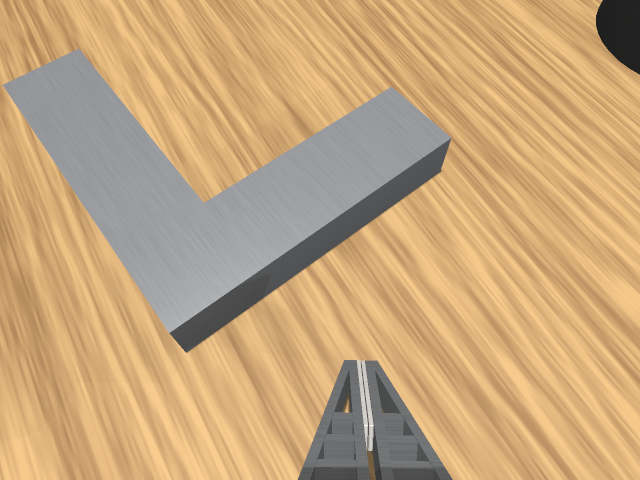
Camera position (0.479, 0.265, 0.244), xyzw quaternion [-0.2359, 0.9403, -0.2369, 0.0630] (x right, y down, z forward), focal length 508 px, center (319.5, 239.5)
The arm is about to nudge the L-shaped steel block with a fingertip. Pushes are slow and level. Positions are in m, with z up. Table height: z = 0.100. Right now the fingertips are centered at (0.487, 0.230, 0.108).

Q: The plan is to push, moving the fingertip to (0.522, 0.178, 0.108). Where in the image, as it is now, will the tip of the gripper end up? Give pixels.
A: (333, 178)

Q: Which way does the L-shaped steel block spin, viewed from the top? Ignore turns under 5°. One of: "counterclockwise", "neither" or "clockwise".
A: counterclockwise

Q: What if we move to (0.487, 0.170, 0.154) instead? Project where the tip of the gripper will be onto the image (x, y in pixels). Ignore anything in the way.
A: (484, 99)

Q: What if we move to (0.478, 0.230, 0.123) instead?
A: (398, 373)
